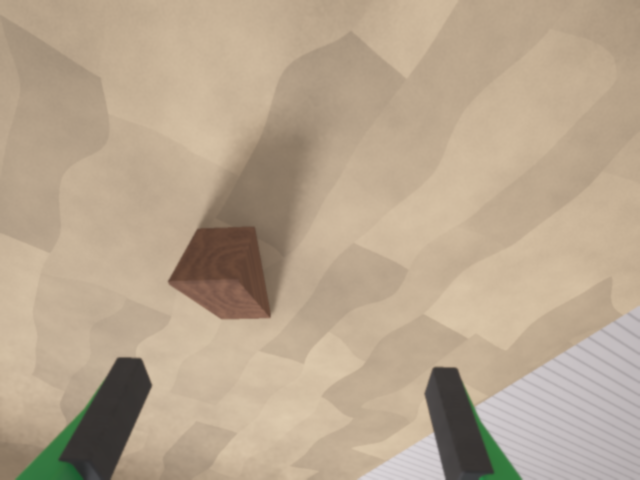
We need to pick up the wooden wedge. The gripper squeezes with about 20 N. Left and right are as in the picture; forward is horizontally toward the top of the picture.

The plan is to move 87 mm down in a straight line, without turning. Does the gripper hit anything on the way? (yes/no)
yes
